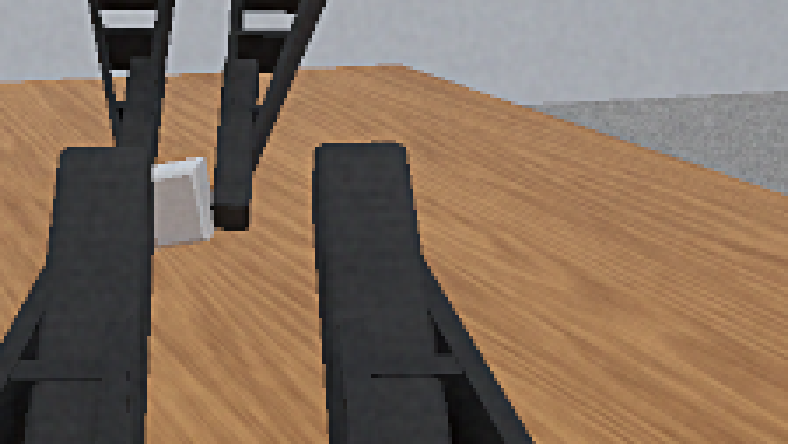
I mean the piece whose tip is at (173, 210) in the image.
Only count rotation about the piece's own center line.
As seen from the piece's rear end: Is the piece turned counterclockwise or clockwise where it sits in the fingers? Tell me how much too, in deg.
Clockwise, 12 degrees

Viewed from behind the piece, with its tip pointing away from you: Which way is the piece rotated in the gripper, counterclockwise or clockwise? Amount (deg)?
Clockwise, 12 degrees

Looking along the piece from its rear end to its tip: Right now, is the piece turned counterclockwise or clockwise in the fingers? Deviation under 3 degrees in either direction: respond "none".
Clockwise
